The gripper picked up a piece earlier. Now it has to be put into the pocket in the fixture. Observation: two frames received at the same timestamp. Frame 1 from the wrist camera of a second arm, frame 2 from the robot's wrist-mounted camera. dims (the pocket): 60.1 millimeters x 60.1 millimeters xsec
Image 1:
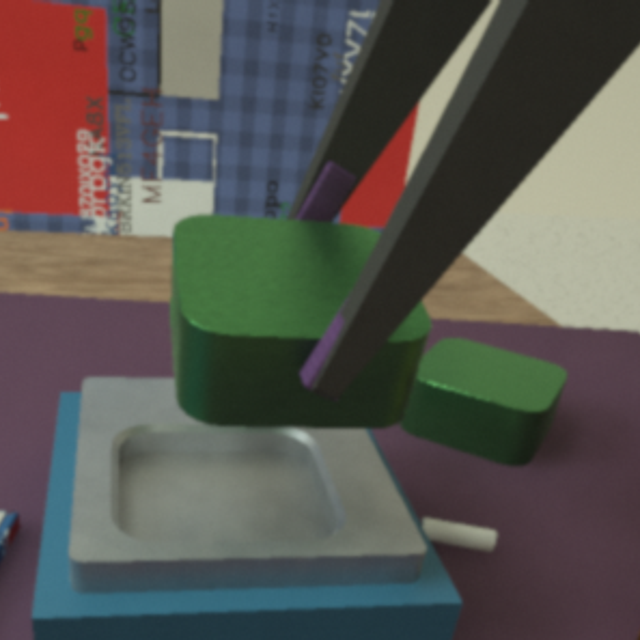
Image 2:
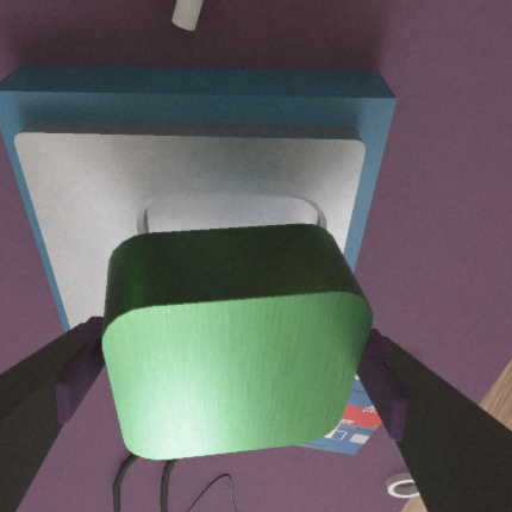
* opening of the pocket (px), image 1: (224, 476)
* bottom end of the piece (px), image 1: (283, 359)
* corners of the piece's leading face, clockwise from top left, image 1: (168, 298), (366, 307), (416, 430), (177, 426)
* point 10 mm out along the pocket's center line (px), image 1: (226, 446)
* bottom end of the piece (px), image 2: (224, 314)
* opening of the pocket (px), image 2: (230, 271)
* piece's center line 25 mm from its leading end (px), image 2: (237, 386)
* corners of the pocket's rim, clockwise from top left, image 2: (138, 196), (326, 201), (303, 331), (155, 325)
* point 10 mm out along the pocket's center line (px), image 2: (229, 289)
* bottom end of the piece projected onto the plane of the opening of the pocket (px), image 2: (228, 239)
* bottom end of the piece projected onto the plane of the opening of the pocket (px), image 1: (271, 475)

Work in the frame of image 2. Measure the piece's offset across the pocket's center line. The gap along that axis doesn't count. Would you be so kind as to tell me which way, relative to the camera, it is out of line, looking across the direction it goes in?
Toward the camera

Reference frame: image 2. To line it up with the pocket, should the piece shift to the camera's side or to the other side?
the other side

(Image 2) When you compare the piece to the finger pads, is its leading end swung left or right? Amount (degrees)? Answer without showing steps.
left, 10°

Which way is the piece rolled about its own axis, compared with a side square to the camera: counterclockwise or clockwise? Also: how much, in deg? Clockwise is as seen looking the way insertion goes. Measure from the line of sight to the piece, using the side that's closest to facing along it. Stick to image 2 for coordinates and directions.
clockwise, 9°

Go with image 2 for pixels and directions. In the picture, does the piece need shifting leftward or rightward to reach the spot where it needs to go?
It needs shifting rightward.

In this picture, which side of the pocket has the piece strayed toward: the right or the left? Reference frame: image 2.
It has strayed toward the left.

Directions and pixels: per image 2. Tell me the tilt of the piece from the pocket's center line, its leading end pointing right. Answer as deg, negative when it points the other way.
-10

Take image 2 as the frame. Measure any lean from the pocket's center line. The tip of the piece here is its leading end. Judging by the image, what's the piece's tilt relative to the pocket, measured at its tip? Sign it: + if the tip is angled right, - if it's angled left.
-10°
